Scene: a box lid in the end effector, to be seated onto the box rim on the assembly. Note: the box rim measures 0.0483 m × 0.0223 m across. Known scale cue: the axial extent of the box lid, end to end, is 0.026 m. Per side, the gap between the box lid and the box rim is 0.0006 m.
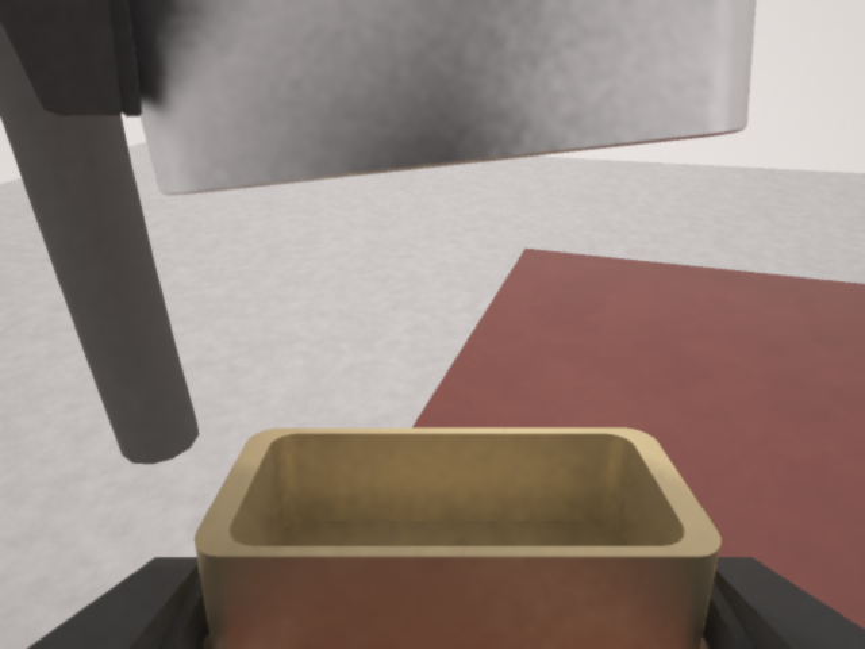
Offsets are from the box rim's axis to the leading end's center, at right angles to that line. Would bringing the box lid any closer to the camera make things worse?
No

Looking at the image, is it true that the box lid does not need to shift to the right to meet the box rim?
No

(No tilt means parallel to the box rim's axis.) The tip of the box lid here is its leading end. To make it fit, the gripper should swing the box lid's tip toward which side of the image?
Left

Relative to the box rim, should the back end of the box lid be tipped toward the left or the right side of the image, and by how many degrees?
Toward the right side, 6 degrees
